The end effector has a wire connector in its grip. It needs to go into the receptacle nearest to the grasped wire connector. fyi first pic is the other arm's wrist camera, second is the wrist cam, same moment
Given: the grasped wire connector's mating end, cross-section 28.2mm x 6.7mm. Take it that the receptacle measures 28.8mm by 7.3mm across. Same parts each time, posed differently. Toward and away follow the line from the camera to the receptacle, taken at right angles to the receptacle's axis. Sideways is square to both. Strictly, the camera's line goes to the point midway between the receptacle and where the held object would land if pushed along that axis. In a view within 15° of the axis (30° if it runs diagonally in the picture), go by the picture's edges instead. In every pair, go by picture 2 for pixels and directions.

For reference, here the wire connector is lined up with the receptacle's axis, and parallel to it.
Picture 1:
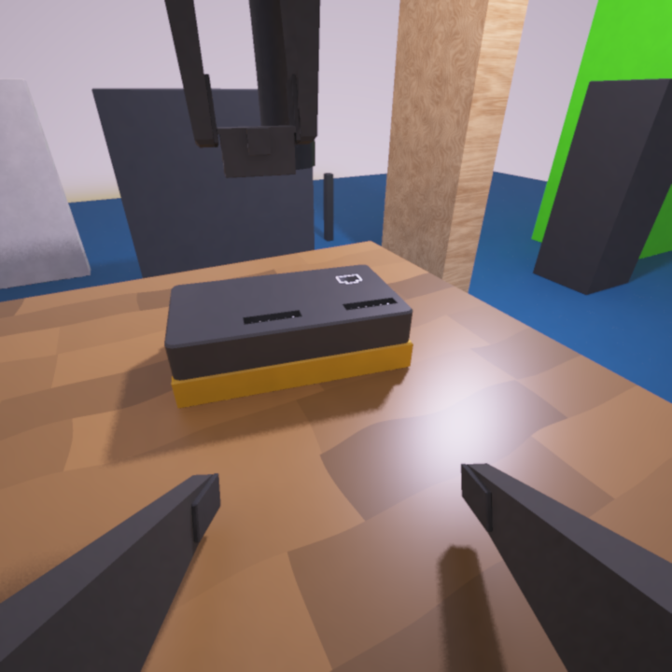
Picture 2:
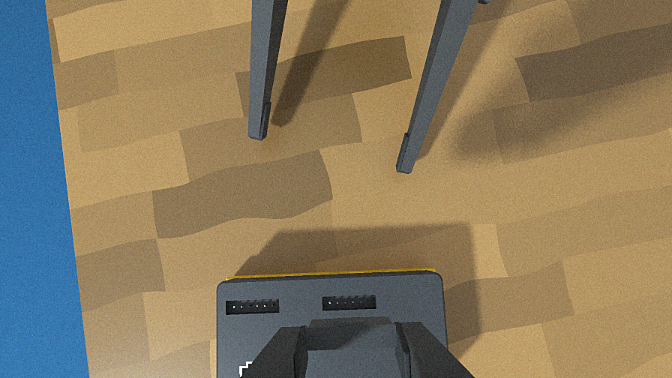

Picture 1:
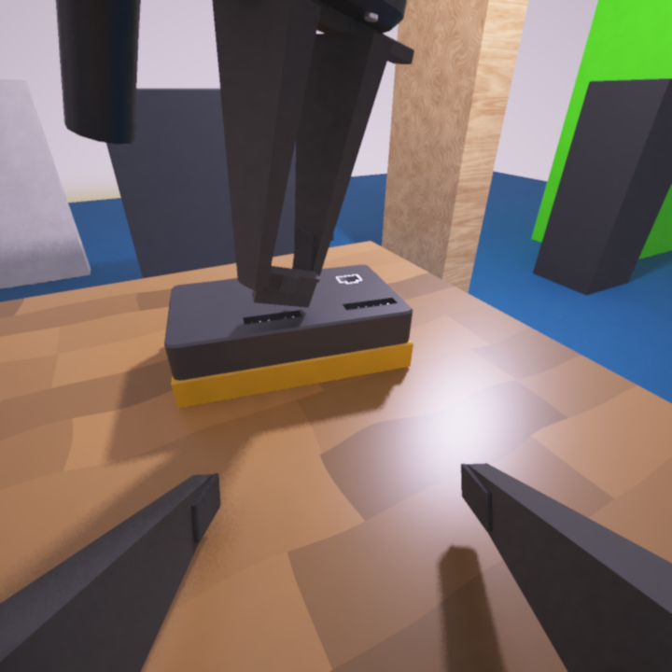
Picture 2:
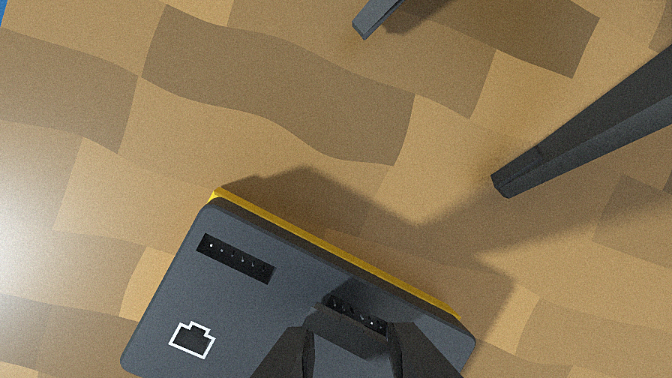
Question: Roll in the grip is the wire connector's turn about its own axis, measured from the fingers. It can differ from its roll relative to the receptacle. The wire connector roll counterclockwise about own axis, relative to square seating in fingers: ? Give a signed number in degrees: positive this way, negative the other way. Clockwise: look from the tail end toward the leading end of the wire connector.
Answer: -29

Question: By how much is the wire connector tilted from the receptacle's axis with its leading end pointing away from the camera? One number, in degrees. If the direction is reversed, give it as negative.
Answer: 18

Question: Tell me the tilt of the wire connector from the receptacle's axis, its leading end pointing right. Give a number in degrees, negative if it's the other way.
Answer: 3
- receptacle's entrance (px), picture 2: (358, 318)
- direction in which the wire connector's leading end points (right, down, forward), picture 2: [0.03, 0.15, 0.99]

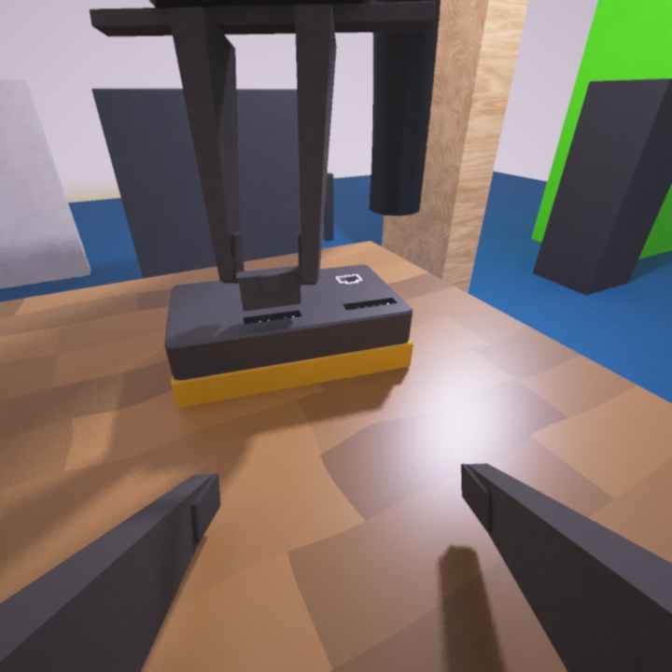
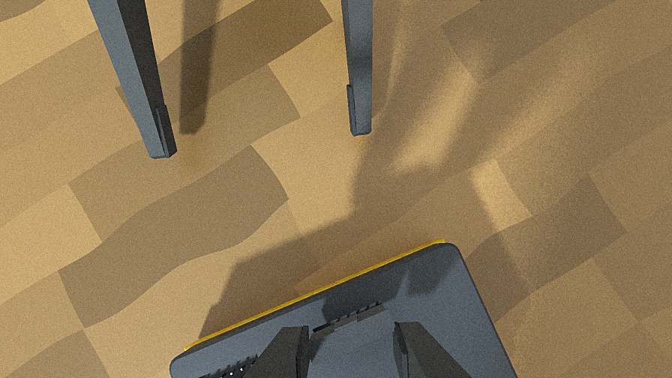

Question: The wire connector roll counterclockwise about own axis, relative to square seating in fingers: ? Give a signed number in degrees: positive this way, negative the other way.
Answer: 20

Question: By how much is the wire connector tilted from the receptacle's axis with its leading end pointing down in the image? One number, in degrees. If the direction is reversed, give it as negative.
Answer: 0

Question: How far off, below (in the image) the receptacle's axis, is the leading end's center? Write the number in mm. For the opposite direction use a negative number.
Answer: 0.0

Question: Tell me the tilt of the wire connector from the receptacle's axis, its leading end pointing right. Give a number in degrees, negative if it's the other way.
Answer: 0
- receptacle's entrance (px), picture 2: (350, 323)
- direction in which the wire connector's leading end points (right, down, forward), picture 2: [0.03, 0.15, 0.99]

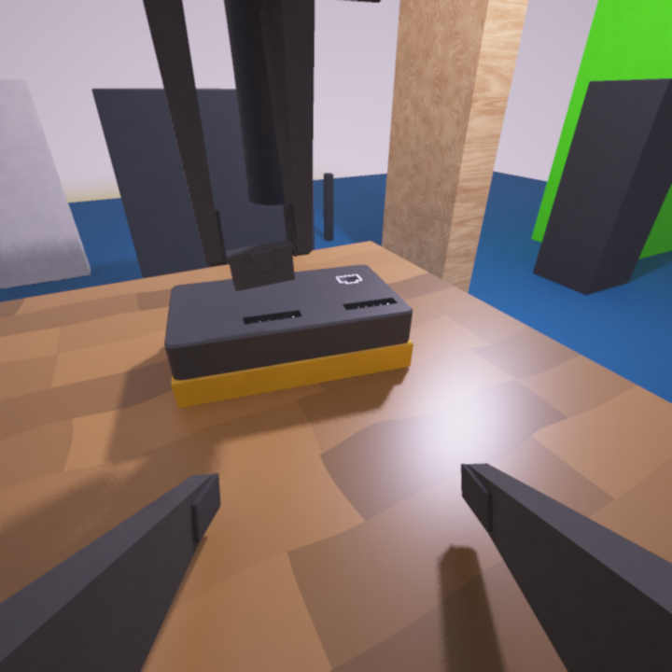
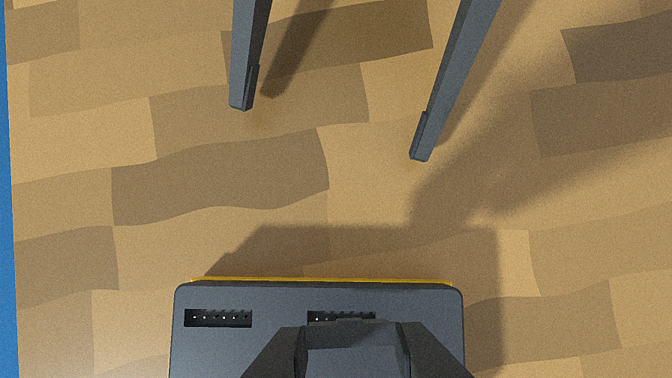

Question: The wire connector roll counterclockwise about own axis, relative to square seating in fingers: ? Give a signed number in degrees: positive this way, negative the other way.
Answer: 0

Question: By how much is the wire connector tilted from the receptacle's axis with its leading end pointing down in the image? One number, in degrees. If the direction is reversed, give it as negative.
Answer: 5

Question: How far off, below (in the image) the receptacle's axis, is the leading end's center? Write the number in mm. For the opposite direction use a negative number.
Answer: 0.0

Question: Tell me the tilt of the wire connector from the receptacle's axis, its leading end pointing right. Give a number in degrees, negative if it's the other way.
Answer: -4
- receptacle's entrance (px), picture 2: (341, 320)
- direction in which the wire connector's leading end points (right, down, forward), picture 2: [-0.04, 0.23, 0.97]
